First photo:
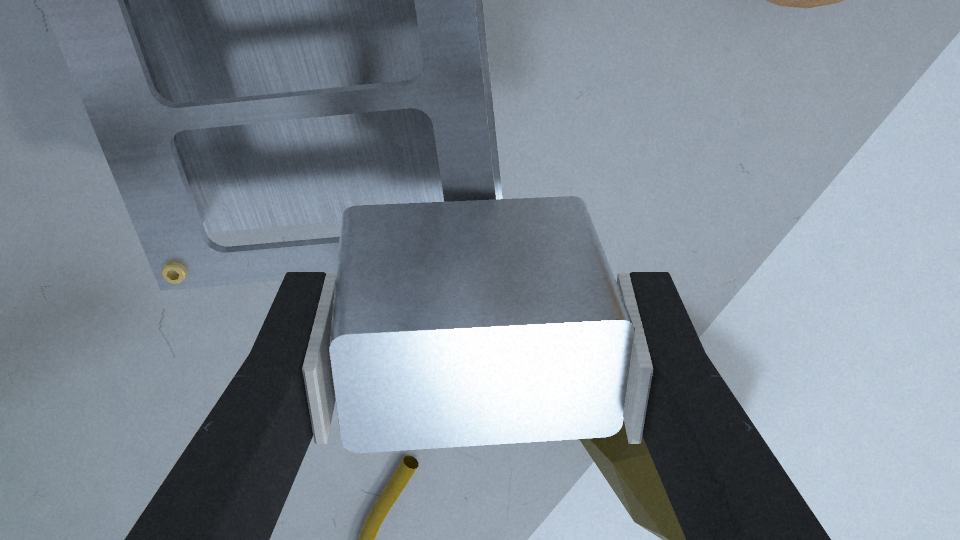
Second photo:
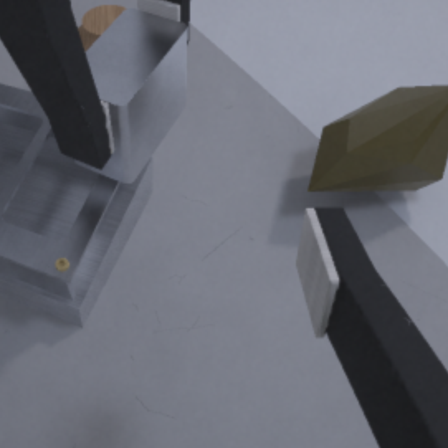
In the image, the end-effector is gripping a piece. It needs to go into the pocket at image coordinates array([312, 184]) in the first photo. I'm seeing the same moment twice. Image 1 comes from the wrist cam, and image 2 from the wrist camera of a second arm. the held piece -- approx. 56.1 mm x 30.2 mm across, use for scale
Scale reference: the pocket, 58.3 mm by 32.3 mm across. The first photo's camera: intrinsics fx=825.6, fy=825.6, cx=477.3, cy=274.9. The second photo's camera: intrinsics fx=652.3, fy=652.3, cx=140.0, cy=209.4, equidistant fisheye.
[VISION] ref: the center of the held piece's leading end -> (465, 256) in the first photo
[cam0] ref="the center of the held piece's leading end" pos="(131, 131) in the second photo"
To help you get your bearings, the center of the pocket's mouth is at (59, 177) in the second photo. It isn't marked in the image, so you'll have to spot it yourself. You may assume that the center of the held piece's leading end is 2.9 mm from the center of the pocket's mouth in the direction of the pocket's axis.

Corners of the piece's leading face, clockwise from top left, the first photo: (340, 206), (587, 195), (578, 301), (351, 313)
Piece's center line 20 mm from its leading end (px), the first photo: (472, 306)
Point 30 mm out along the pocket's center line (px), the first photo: (288, 259)
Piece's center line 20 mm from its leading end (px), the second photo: (129, 99)
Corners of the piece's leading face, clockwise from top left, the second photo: (132, 83), (188, 102), (130, 186), (70, 161)
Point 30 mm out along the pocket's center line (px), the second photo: (47, 136)
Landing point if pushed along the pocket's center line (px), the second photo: (132, 134)
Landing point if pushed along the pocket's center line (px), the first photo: (465, 249)

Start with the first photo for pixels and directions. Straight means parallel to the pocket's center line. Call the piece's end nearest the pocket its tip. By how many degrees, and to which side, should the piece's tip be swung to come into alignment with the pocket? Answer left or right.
5 degrees, right

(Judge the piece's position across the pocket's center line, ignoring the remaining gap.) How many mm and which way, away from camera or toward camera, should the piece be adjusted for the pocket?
11 mm toward the camera.

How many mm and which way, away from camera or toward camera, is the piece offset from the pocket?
11 mm away from the camera.

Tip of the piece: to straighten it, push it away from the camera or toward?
Toward

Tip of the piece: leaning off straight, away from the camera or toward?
Away

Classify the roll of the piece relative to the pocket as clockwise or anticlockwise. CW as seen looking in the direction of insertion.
Clockwise

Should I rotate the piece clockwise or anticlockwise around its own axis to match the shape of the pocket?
Anticlockwise

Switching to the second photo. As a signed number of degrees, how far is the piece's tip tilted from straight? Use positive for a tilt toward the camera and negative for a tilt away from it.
+5°

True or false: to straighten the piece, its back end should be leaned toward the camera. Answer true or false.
true
